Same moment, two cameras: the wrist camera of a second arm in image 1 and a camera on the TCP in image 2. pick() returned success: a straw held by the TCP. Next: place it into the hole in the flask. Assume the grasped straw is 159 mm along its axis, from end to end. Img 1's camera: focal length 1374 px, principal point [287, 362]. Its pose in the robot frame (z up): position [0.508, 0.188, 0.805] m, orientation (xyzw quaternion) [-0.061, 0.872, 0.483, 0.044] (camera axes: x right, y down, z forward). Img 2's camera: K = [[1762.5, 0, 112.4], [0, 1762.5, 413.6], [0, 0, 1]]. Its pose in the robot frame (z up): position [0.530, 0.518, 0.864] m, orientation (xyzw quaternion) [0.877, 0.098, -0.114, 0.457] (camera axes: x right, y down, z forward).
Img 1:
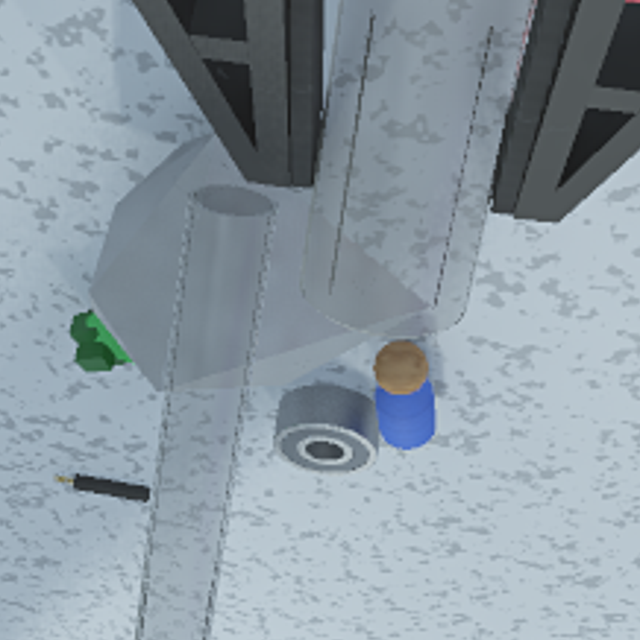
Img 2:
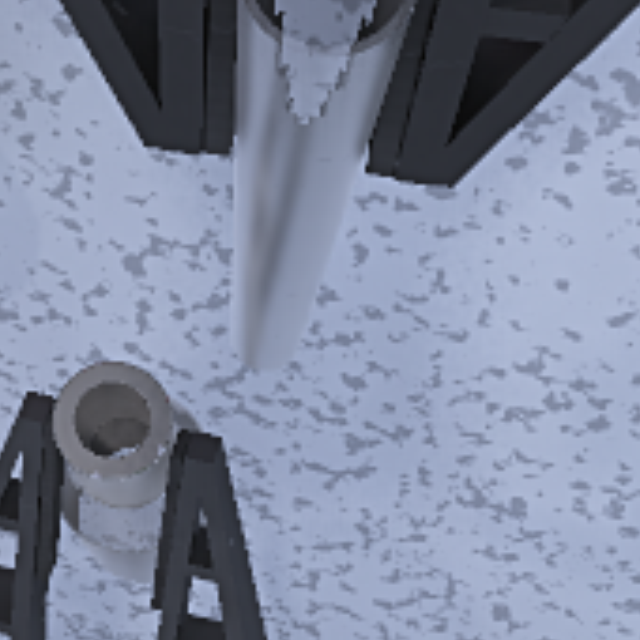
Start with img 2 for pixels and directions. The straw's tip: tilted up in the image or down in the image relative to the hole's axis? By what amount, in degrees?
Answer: up, 5°
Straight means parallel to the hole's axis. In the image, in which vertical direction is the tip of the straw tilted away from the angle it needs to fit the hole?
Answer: Up
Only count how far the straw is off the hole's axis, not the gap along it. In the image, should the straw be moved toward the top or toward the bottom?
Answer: Bottom
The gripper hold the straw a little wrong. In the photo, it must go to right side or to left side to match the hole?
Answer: Left side
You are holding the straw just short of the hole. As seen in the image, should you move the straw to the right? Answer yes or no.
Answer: No
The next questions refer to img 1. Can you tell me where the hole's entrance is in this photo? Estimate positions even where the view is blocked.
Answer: [383, 294]
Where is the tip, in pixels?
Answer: [233, 200]
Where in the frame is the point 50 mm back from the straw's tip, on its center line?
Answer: [185, 547]
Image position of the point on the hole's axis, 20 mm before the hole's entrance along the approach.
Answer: [355, 447]
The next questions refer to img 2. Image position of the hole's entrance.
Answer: [112, 419]
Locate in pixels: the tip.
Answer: [266, 336]
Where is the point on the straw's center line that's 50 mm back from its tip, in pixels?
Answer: [275, 280]
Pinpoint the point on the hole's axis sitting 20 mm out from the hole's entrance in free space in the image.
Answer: [102, 394]
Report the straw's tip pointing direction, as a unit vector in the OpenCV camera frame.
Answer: [0.06, 0.09, 0.99]
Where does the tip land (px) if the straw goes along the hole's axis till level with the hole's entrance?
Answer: [266, 336]
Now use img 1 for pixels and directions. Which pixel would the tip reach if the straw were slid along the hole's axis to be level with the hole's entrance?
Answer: [233, 195]
